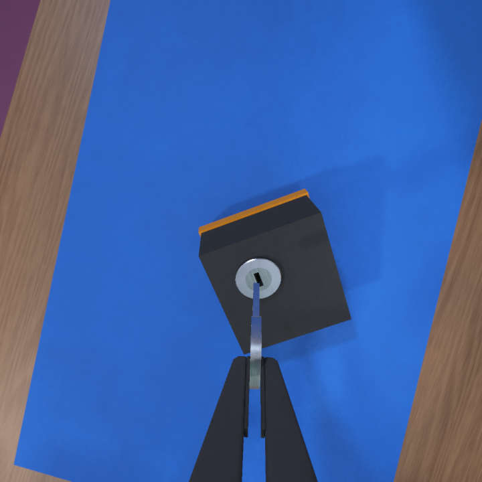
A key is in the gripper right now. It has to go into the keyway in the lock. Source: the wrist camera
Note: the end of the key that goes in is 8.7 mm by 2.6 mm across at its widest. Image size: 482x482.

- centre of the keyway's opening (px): [258, 279]
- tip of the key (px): [256, 287]
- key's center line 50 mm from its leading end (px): [255, 368]
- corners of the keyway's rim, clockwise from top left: [253, 273], [258, 272], [263, 285], [258, 287]
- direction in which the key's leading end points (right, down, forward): [0.05, -0.43, 0.90]
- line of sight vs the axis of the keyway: 30°
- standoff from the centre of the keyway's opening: 26.5 mm
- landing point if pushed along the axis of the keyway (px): [251, 262]
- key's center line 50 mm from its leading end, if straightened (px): [271, 363]
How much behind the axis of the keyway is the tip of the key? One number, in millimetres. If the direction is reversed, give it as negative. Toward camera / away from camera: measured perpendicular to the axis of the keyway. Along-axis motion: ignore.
-11.5
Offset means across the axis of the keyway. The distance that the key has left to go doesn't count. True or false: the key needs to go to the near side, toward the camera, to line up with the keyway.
False
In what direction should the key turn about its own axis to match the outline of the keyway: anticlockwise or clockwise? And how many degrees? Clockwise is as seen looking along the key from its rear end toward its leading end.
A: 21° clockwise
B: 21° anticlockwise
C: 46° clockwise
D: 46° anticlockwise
B
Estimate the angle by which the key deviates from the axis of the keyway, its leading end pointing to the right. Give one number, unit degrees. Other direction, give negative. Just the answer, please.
6
